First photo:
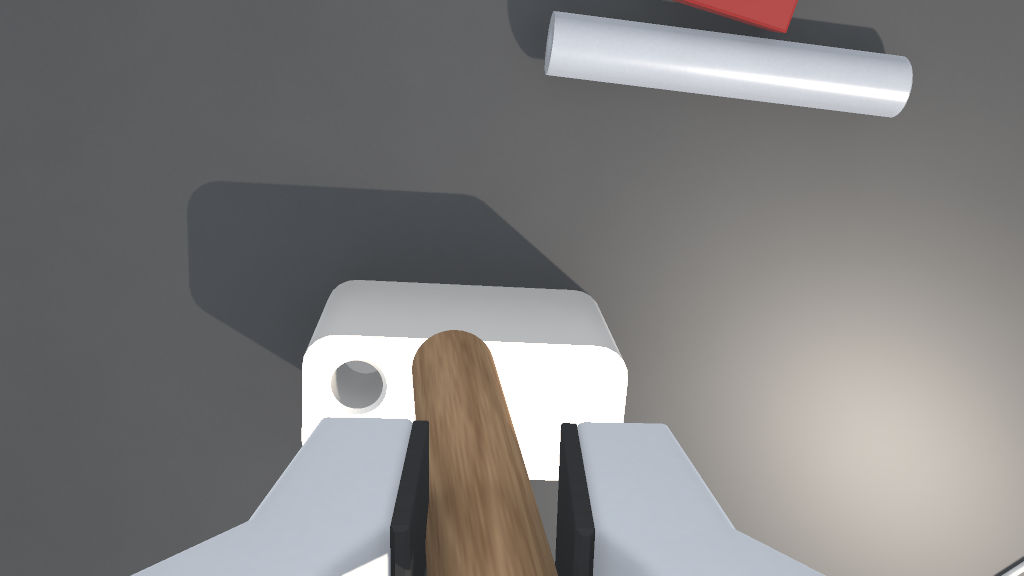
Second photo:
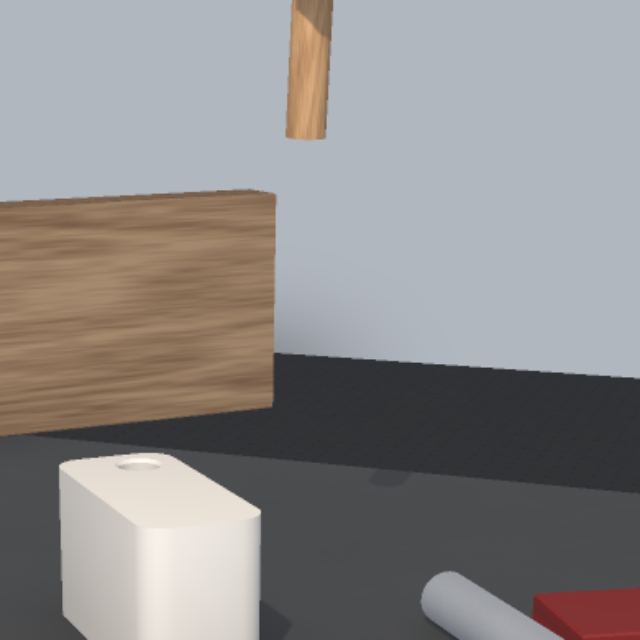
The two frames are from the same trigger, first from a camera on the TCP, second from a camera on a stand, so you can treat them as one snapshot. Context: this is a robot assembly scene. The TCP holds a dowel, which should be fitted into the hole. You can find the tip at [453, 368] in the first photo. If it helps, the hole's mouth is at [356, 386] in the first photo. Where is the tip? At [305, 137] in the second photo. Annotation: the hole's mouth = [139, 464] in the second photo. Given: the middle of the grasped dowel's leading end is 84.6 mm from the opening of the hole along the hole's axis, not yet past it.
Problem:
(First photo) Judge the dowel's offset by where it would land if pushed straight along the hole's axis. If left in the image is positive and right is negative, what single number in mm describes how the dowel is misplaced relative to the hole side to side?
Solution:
-14 mm
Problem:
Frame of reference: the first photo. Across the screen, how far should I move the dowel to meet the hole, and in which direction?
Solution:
14 mm to the left
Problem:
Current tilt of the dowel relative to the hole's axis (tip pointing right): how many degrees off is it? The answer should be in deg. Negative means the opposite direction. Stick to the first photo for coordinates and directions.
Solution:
-4
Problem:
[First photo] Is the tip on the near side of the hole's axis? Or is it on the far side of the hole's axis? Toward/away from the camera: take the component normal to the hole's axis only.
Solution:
Near side
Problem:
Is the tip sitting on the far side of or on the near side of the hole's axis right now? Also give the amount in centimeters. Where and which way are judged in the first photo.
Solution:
Near side, 4.0 cm
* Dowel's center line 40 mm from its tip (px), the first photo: [486, 549]
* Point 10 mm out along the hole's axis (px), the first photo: [351, 405]
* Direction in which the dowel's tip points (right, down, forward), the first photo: [-0.13, -0.29, 0.95]
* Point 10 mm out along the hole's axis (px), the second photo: [138, 428]
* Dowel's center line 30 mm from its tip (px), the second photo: [312, 9]
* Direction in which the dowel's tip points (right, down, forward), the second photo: [-0.02, 0.92, 0.39]
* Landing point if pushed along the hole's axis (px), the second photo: [298, 467]
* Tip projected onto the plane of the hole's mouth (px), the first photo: [454, 218]
